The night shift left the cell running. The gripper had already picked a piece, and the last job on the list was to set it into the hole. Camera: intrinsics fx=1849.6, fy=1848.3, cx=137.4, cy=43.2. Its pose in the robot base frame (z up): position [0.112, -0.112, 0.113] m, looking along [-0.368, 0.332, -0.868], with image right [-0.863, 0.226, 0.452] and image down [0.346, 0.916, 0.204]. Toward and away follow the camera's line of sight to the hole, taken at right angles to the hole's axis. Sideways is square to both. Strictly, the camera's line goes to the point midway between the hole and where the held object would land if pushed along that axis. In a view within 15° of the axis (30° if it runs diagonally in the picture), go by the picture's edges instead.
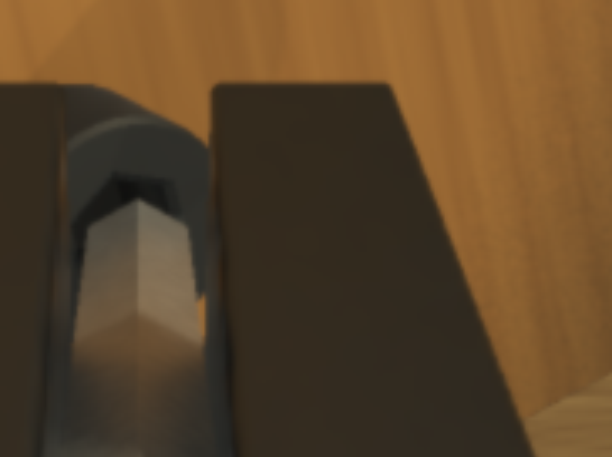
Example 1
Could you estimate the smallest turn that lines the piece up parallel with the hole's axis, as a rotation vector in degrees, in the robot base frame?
[-14, -24, 0]
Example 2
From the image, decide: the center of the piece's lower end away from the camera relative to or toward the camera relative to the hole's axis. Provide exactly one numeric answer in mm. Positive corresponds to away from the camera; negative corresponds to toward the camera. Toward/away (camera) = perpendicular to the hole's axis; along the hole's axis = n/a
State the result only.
-0.2
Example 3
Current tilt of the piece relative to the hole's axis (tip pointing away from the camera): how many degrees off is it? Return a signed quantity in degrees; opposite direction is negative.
+26.0
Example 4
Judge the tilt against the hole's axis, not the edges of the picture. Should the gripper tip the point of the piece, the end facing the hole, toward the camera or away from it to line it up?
Toward the camera
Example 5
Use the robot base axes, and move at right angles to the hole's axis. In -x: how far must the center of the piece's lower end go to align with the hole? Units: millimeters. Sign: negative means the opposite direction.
+0.6
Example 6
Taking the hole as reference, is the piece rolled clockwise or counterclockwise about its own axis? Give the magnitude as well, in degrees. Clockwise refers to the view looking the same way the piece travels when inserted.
clockwise, 16.4°
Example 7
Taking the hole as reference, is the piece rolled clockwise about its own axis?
yes
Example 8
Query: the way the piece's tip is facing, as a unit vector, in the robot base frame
[-0.40, 0.24, -0.88]
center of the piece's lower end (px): [137, 253]
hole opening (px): [128, 235]
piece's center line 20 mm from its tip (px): [137, 347]
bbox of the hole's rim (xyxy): [76, 181, 179, 288]
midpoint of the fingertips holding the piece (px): [137, 313]
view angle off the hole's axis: 32.3°
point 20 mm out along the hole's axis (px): [311, 355]
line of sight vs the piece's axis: 12.5°
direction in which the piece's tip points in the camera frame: [0.00, -0.10, 0.99]
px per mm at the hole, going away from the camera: 14.5
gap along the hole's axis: 2.3 mm
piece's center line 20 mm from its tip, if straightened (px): [327, 380]
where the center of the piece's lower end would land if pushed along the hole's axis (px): [120, 241]
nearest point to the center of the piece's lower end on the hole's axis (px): [146, 247]
